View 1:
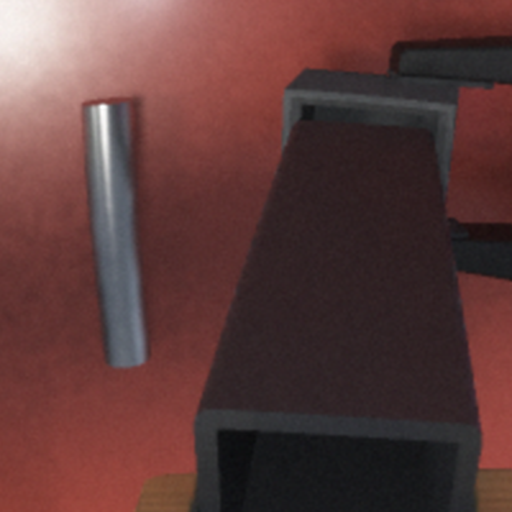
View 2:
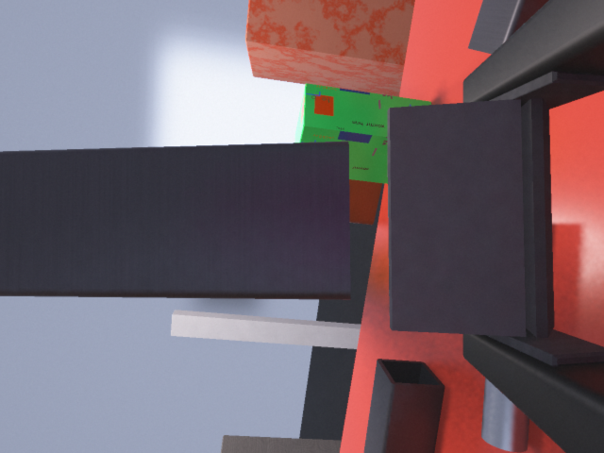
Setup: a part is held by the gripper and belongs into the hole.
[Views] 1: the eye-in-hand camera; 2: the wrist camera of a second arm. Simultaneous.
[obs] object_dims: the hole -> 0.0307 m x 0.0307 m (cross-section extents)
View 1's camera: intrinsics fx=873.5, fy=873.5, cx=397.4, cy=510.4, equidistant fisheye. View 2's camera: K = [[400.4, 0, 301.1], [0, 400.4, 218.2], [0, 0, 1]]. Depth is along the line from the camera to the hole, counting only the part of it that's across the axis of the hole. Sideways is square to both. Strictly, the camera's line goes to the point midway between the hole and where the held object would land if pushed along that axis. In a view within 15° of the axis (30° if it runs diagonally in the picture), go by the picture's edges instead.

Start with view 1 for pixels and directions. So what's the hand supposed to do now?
Tilt the part's back end 6° to the left, pivoting on its tip. Then slide it straight in.
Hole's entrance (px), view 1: (363, 176)
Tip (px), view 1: (358, 188)
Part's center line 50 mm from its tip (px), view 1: (350, 289)
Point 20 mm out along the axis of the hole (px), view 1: (350, 206)
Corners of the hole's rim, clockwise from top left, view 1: (299, 105), (438, 119), (424, 245), (293, 231)
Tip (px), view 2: (348, 221)
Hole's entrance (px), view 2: (388, 220)
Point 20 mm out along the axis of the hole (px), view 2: (298, 221)
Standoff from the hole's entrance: 9 mm
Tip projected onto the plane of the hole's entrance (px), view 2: (388, 221)
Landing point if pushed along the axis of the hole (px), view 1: (363, 176)
